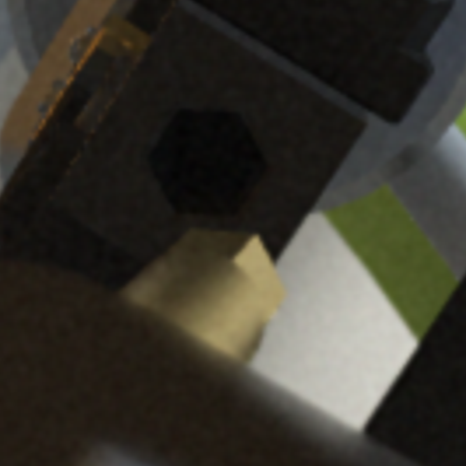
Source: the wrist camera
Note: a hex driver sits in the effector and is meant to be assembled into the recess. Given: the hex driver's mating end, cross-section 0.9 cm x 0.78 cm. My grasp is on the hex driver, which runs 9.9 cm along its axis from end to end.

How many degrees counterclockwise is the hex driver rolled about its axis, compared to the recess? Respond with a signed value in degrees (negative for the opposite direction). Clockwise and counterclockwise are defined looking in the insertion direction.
0
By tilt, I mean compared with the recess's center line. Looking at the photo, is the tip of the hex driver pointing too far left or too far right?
It's pointing too far right.
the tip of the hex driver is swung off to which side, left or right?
right
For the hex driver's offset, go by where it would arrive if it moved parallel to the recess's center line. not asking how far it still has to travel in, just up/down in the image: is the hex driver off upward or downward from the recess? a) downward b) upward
a
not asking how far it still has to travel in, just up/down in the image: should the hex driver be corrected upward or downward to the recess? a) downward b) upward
b
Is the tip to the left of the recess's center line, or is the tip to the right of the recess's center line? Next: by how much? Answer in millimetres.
right, 2.1 mm
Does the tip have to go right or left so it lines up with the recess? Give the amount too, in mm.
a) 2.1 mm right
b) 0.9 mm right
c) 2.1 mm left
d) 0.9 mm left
c
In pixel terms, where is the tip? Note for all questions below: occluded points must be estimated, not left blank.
(222, 286)
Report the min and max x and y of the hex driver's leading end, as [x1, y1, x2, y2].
[170, 235, 276, 336]
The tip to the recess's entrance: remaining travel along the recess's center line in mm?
Unclear from nearly end-on: about 9 to 30 mm. A look from the side would settle it.
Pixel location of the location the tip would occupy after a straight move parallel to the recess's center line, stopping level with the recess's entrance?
(233, 216)
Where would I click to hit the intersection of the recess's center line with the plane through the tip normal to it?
(192, 225)
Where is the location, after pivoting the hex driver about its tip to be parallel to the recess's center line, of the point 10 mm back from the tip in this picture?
(218, 318)
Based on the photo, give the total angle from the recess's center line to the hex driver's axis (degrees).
8 deg
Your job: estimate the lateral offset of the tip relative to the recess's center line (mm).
4.6 mm
